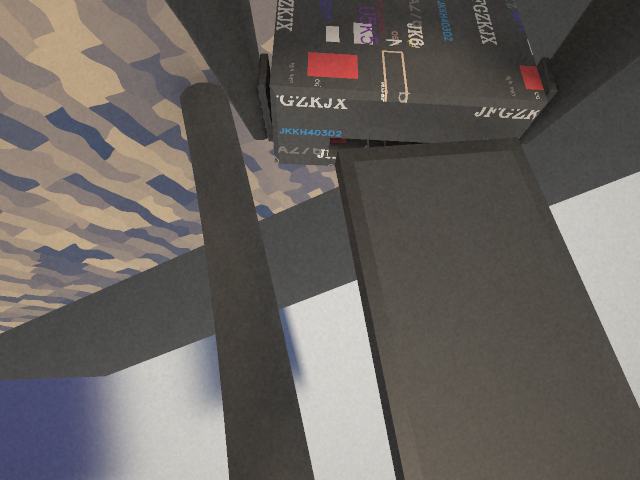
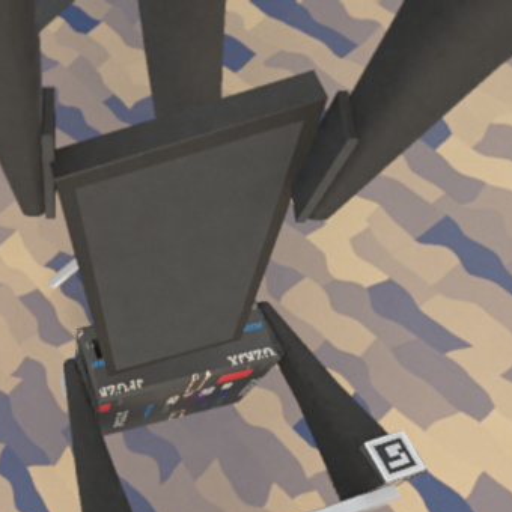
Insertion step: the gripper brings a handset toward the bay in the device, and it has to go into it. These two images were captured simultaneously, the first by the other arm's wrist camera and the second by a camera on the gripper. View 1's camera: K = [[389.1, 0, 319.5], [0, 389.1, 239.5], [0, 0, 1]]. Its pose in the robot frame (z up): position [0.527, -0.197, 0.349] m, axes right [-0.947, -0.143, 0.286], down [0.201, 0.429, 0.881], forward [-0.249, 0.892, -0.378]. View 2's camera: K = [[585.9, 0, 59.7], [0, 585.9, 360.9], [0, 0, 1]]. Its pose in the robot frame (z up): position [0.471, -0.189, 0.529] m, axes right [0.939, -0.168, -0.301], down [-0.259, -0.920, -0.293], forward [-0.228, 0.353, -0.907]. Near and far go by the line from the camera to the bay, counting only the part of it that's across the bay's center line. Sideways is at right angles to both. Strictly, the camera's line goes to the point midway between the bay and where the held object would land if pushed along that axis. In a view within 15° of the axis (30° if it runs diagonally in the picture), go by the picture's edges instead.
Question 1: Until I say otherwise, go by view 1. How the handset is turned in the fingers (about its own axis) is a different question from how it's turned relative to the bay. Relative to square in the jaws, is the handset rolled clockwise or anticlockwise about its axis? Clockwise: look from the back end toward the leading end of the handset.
Anticlockwise
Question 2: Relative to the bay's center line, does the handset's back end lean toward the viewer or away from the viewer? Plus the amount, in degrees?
Away, 3.5°
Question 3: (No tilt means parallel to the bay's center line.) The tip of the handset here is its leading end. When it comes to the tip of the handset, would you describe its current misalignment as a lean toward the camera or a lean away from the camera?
Toward
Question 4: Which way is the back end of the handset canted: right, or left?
It's canted right.
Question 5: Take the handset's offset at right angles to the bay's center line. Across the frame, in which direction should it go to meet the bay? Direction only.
left
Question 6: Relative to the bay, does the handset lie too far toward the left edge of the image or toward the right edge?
It lies too far toward the right edge.
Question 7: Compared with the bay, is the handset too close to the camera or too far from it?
Too close
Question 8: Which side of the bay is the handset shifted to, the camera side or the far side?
The camera side, 11.6 mm.
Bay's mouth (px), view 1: (413, 151)
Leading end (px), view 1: (426, 150)
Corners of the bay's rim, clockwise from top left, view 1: (330, 138), (502, 147), (489, 164), (327, 156)
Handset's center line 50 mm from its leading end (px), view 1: (475, 303)
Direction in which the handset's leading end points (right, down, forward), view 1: [-0.14, -0.90, 0.42]
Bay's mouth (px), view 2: (158, 333)
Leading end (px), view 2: (171, 350)
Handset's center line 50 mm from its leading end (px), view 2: (173, 301)
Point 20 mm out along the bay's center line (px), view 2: (165, 314)
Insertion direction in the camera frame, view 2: [0.01, 0.36, 0.93]
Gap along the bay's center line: 9.4 mm
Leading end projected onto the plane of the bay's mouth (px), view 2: (167, 358)
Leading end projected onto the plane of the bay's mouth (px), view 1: (423, 127)
